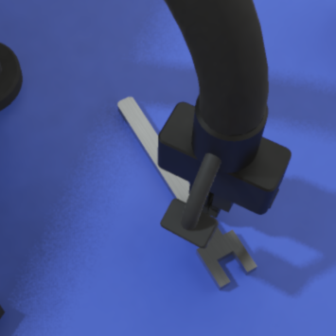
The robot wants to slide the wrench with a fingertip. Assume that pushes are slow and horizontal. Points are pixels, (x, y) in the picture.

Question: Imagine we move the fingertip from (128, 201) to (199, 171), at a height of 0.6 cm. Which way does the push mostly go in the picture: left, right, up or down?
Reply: right

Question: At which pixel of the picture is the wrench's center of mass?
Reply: (182, 193)

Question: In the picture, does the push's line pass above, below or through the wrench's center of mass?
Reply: Above it

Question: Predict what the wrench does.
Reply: It slides, and turns clockwise by about 25° (seen from above).
